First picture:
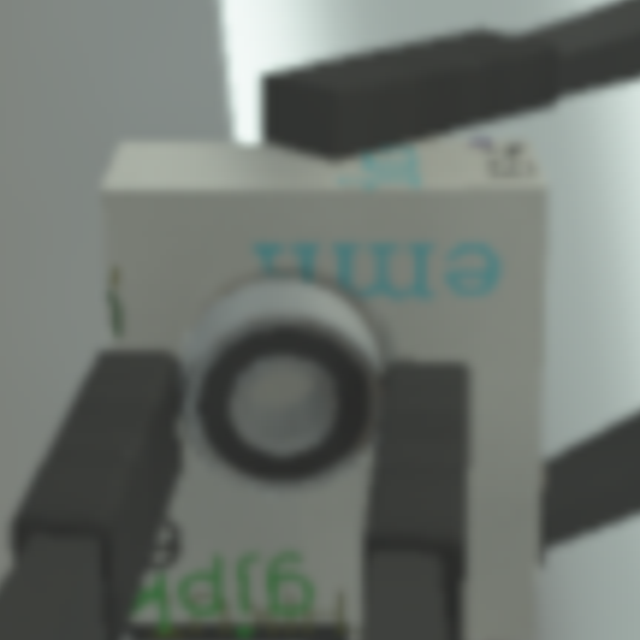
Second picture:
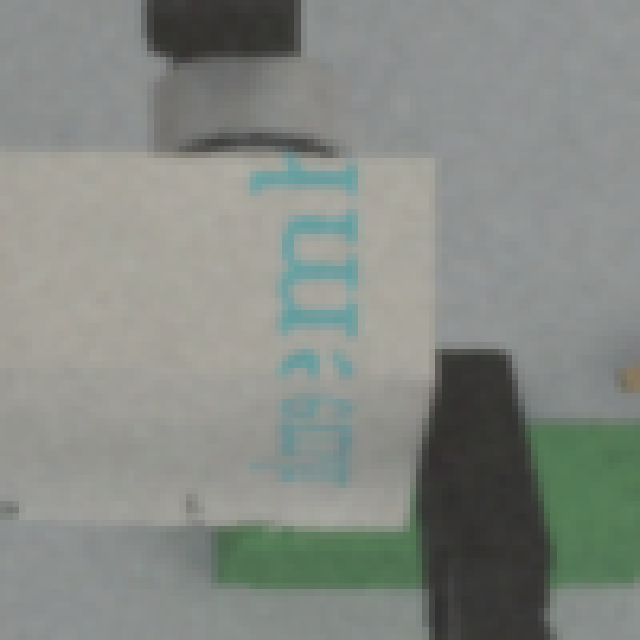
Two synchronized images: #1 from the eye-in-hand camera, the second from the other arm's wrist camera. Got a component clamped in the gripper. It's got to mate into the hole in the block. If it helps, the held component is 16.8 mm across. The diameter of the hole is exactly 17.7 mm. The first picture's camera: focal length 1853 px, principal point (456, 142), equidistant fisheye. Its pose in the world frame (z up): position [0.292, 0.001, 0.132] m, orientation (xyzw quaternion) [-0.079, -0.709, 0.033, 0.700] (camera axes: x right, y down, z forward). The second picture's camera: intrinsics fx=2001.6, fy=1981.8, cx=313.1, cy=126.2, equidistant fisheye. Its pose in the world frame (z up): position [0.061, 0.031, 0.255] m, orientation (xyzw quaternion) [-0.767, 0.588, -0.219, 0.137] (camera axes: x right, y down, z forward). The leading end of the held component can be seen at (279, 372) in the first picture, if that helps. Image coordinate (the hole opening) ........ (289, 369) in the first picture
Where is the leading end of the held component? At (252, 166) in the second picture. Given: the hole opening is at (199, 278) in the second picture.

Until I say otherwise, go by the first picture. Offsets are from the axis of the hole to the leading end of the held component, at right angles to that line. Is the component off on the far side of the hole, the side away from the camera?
No
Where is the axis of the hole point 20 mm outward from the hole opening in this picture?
(284, 462)
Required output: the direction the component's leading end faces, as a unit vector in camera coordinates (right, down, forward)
[-0.14, -0.31, 0.94]
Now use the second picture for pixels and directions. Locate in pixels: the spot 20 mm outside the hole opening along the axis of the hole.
(209, 57)
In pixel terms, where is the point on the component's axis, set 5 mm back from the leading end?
(251, 110)
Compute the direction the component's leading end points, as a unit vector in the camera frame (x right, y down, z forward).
[0.03, 0.93, -0.37]
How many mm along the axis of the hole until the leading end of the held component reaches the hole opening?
10.3 mm
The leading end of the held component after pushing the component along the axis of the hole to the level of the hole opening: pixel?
(248, 282)
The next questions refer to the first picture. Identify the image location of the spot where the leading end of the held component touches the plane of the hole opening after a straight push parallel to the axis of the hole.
(282, 329)
